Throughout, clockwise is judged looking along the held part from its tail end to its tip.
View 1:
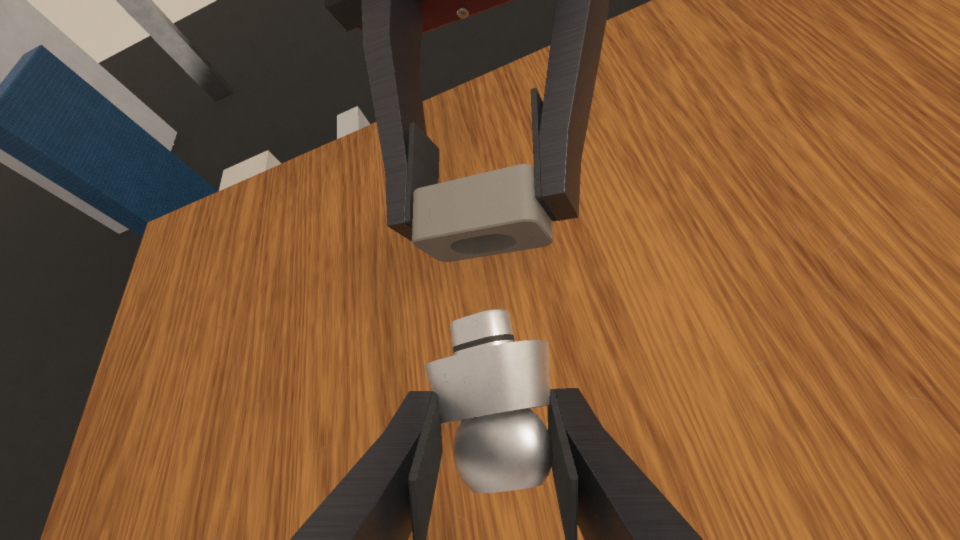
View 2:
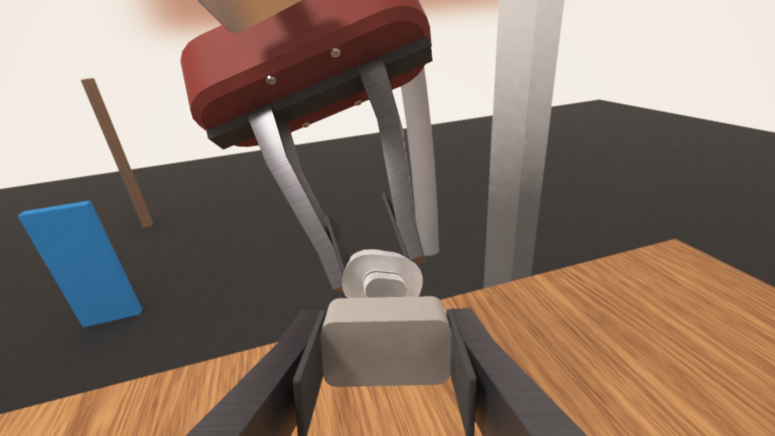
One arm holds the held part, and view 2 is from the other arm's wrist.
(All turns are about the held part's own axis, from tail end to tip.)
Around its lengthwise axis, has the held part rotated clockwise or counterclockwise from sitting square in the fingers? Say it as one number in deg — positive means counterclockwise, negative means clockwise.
30
